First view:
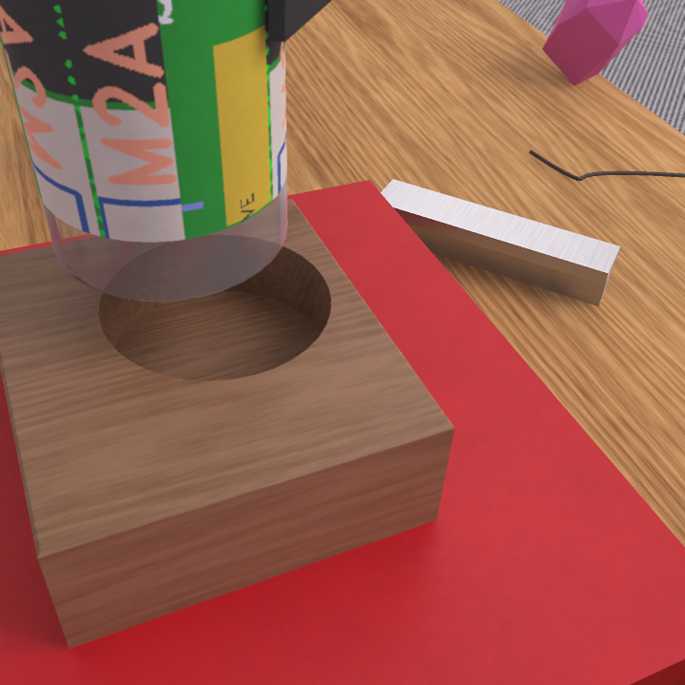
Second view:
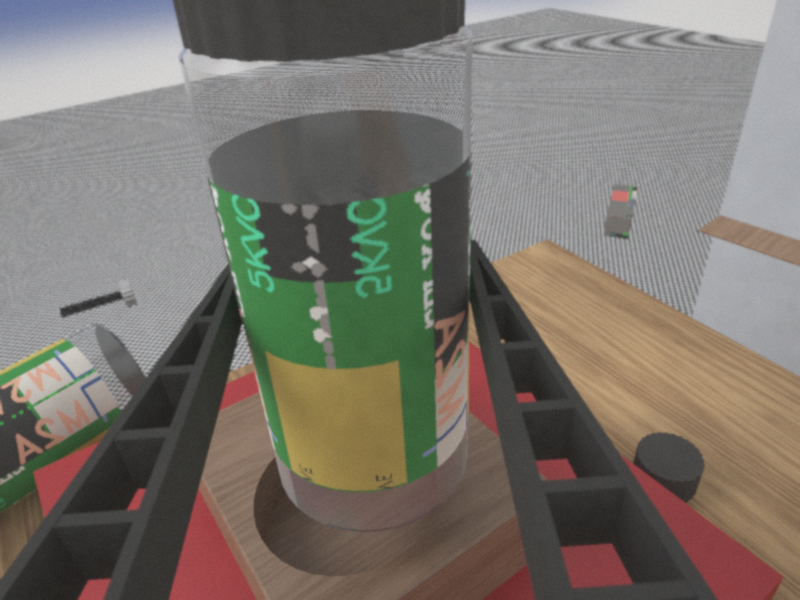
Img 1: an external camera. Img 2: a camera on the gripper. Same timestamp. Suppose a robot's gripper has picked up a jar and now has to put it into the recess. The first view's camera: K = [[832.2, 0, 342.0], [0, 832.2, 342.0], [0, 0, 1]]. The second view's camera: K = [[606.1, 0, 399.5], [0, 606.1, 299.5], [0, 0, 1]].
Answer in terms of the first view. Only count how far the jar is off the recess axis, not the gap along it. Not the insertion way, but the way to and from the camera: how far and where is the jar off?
6 mm too far from the camera
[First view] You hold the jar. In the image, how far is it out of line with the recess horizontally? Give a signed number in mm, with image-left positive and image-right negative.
+9 mm
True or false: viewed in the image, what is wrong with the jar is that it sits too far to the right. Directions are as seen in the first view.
False
